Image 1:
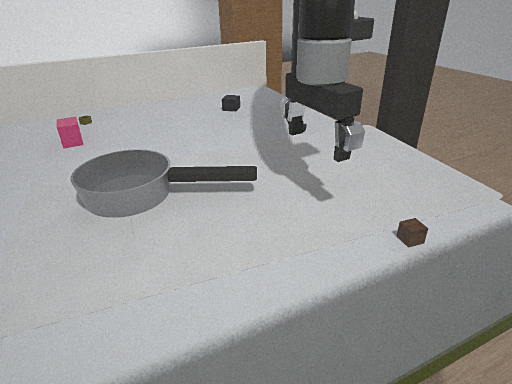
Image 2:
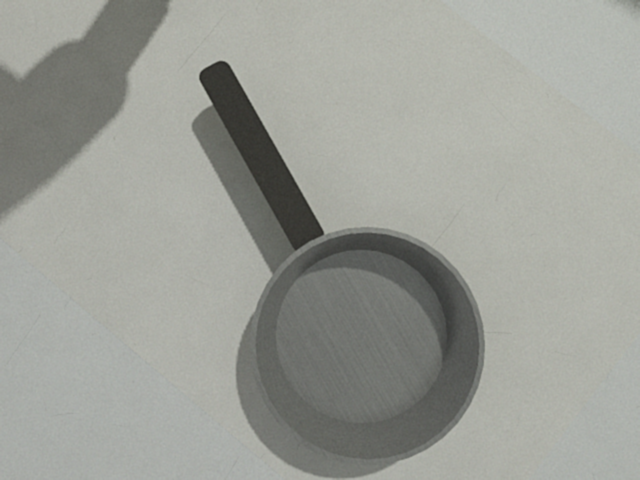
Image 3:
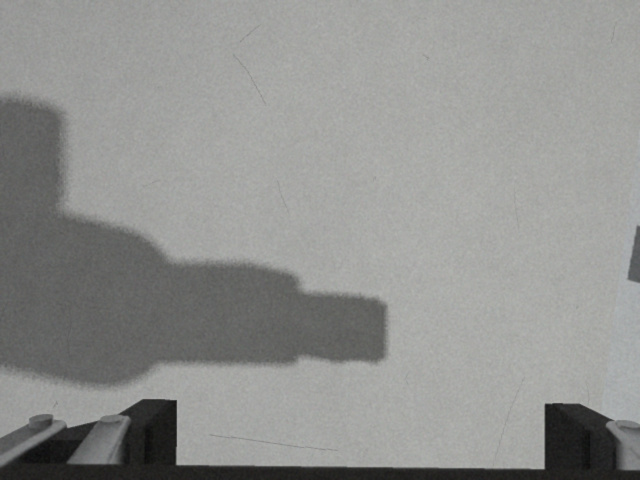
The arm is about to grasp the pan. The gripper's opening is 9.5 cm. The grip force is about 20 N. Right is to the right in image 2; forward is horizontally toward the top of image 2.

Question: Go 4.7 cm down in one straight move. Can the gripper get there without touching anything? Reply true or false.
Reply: true
